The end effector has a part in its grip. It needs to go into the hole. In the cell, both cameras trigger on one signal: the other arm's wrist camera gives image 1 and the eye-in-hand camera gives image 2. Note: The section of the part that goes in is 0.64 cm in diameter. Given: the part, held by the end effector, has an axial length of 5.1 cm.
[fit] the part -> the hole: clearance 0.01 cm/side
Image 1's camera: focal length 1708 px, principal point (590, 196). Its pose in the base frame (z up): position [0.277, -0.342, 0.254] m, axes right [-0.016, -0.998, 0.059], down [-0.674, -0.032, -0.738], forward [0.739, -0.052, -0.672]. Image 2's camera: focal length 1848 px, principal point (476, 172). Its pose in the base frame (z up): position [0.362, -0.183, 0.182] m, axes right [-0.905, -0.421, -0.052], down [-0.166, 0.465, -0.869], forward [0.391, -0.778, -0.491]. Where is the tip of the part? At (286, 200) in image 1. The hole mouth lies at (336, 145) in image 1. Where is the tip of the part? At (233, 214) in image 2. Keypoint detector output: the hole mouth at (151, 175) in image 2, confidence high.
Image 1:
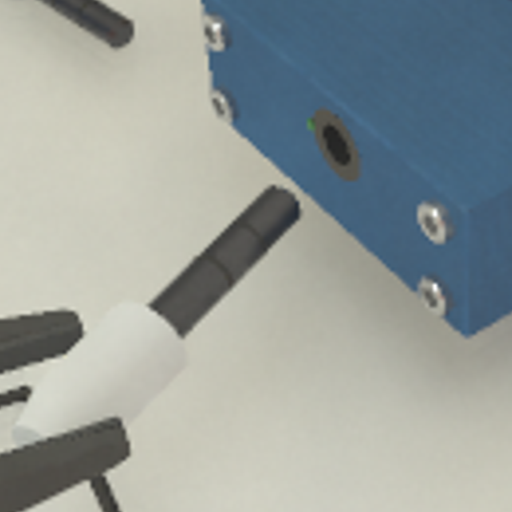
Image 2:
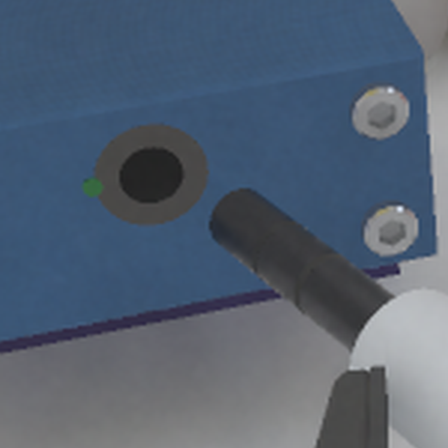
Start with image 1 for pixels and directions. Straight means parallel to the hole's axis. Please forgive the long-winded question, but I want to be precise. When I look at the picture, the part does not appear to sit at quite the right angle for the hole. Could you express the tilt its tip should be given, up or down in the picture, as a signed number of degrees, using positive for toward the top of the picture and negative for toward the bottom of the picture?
-15°
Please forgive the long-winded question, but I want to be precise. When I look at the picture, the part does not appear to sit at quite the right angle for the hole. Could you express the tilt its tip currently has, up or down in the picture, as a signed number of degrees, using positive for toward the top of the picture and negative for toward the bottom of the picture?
+15°
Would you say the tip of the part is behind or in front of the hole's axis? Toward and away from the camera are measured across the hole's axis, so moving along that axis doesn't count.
In front
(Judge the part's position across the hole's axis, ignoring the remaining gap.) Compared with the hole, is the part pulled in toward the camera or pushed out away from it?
Pulled in
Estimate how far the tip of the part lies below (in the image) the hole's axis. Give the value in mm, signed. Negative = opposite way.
3.8
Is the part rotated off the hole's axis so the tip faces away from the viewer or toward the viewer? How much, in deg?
14° away
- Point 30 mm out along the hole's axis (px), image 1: (157, 233)
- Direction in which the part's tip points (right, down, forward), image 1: [0.46, -0.58, 0.67]
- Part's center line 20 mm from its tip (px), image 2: (344, 301)
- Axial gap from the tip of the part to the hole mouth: 13.2 mm
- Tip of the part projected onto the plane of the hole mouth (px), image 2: (211, 153)
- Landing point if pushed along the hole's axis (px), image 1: (363, 161)
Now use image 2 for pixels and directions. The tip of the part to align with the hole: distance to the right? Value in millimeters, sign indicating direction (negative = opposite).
-6.6
